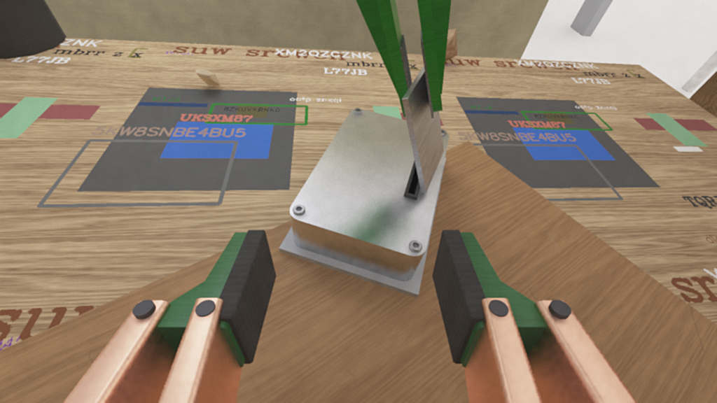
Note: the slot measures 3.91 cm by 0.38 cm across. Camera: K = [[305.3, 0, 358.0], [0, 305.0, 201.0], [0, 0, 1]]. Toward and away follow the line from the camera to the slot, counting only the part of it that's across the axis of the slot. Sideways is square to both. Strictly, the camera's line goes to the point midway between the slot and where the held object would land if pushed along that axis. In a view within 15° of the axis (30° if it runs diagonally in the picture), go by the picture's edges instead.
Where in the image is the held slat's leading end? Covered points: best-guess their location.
(433, 170)

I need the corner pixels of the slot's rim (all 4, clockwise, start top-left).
(420, 150), (426, 152), (414, 194), (408, 192)

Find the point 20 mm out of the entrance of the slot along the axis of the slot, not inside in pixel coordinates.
(426, 144)

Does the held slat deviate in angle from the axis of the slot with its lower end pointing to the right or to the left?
Right

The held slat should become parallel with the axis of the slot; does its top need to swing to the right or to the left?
Right

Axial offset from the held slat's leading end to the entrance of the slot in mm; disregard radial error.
1.8 mm

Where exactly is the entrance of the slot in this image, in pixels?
(417, 171)

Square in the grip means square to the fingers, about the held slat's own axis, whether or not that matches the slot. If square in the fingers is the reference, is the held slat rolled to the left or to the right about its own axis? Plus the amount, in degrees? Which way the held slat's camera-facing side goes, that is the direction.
Left, 18°

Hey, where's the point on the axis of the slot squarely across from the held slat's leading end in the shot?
(418, 168)

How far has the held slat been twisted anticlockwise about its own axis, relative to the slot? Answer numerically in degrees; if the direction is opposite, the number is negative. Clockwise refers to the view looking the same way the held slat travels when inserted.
-7

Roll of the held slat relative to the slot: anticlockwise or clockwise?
Clockwise

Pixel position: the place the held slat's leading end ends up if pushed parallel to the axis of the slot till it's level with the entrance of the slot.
(432, 173)

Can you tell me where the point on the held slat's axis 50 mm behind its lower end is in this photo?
(420, 92)

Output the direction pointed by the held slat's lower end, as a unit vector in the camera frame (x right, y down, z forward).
[0.28, 0.70, 0.66]

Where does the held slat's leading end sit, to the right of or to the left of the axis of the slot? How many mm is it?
Right, 8.6 mm

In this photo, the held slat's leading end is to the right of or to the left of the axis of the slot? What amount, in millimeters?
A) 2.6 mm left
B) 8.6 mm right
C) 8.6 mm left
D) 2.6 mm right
B
